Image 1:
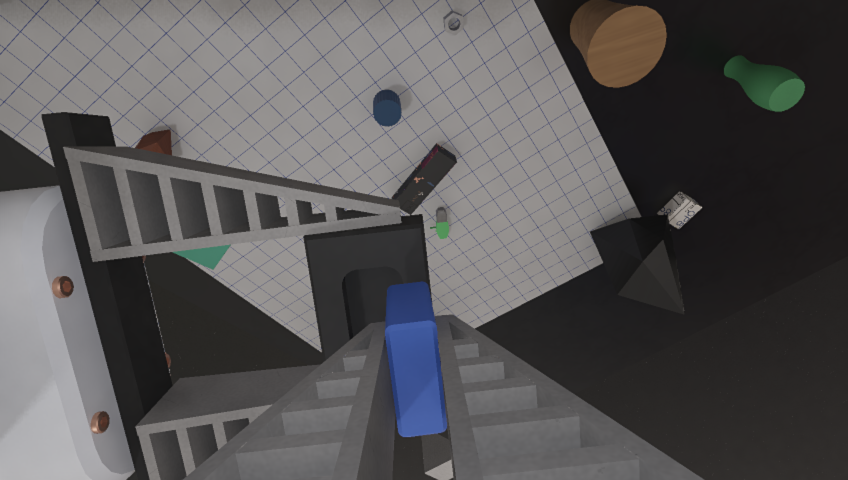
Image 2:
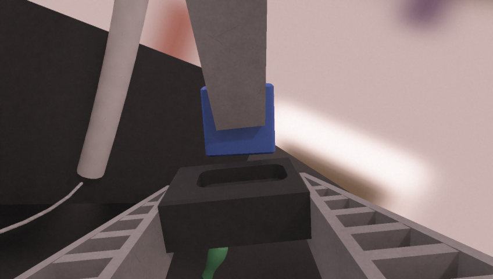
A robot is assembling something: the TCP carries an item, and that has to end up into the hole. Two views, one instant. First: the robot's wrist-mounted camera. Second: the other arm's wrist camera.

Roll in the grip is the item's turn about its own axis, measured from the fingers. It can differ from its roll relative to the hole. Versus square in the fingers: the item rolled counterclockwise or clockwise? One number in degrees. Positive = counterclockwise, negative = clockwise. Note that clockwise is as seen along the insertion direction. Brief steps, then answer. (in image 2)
Across its leading end, its midline runs from [209, 153] to [271, 150]
Square in the fingers, that would run from [209, 153] to [271, 150]
So it's rolled about 0°
Final answer: 0

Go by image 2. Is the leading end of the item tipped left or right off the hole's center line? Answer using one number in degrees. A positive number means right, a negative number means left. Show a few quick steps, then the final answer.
Leading end at [240, 152]
10 mm back along its center line: [239, 124]
If it were straight, that would be at [237, 124]
The difference has a component of 1.3 px right
At about 2.88 px/mm, that's 1.3 / 2.88 = 0.5 mm
Its rear end leans asin(0.5 / 10) = 3° that way, so its leading end points left
Final answer: -3

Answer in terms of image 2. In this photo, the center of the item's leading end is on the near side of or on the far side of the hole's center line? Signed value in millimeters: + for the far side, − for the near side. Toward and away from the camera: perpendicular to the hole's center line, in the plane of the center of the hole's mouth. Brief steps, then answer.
Image 2: leading end at [240, 152], hole at [241, 174]
Image 1: leading end at [412, 329], hole at [377, 324]
Let g be the gap along the axis, d the offset away from image 2's camera, and s the offset to the right in image 2
s ≈ 0.4 mm
In image 2 it looks 8.0 mm out along the axis: 0.93 g + 0.38 d = 8.0
In image 1 it looks 8.3 mm across the axis (right is positive): 0.95 d + 0.32 s = 8.3
Solving: g = 5.1 mm, d = 8.6 mm
Final answer: +8.6

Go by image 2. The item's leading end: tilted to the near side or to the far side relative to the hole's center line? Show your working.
If it were straight, the item would be seen about 73° from end-on
It's seen about 74° from end-on
Its rear end leans 74 - 73 = 1° to the far side, so its leading end points to the near side
Final answer: Near side
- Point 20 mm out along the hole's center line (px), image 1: [370, 361]
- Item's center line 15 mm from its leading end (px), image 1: [415, 360]
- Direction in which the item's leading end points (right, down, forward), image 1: [-0.06, -0.24, 0.97]
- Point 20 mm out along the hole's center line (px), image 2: [235, 115]
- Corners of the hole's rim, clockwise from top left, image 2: [200, 170], [282, 163], [289, 179], [194, 188]
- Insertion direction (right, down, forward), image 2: [0.09, 0.96, 0.26]
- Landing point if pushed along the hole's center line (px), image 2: [242, 165]
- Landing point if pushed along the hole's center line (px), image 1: [412, 321]
